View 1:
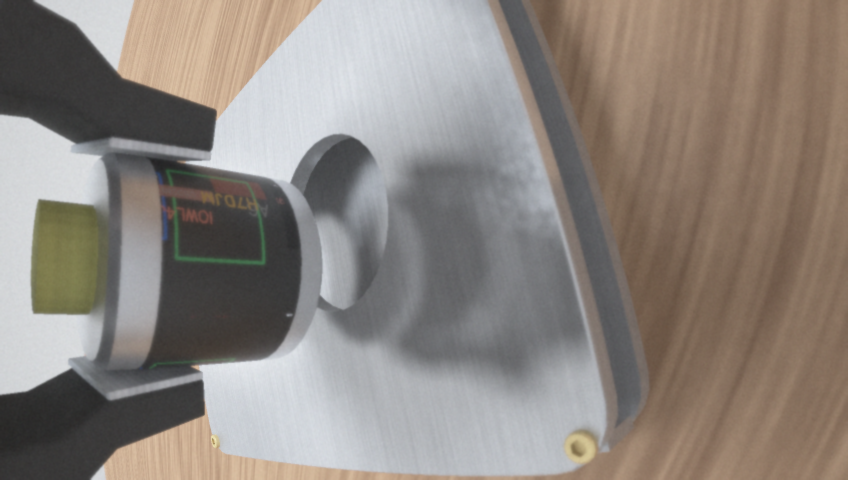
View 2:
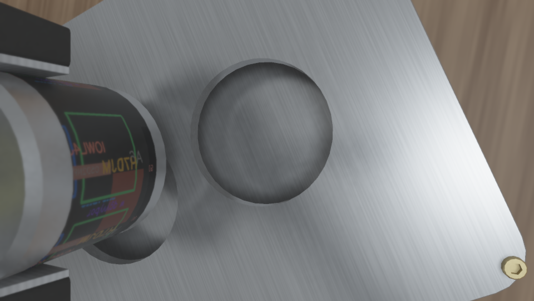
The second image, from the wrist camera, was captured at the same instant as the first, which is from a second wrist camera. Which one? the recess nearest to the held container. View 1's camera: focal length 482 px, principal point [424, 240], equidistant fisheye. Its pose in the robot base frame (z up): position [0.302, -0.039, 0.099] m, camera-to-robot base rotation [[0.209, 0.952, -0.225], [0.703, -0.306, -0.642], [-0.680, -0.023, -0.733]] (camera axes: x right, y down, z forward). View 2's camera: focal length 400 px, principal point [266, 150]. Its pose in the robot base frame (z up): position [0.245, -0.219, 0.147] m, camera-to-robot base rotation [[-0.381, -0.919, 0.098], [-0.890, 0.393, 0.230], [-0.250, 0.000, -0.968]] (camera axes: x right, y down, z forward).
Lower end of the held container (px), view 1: [273, 269]
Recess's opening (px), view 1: [327, 222]
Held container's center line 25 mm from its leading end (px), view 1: [182, 265]
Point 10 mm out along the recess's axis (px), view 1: [295, 220]
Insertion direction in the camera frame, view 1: [0.68, 0.02, 0.73]
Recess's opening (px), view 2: [116, 197]
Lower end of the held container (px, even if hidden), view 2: [105, 160]
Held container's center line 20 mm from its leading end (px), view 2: [54, 166]
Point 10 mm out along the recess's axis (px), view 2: [97, 200]
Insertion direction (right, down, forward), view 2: [0.25, 0.00, 0.97]
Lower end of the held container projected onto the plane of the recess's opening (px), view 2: [129, 159]
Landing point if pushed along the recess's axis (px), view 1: [313, 268]
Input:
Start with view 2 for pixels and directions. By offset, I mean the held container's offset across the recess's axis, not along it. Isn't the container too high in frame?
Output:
Yes
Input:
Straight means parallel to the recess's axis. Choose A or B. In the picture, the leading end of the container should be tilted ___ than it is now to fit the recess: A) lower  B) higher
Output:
A
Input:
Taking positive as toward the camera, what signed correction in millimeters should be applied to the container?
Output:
-6.4 mm
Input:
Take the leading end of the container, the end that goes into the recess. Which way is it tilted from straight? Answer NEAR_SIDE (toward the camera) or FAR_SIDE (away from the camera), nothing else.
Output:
NEAR_SIDE
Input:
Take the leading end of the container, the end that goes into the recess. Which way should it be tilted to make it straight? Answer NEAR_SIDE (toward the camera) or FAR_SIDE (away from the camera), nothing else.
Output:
FAR_SIDE
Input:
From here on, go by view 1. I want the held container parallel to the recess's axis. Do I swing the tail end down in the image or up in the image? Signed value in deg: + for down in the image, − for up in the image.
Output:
3
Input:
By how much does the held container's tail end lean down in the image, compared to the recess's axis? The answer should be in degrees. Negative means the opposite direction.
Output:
-3
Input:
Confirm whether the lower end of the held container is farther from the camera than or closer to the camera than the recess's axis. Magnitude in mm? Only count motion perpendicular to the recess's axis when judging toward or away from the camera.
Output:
6.1 mm farther
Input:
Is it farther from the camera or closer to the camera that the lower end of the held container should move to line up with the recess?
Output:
Closer
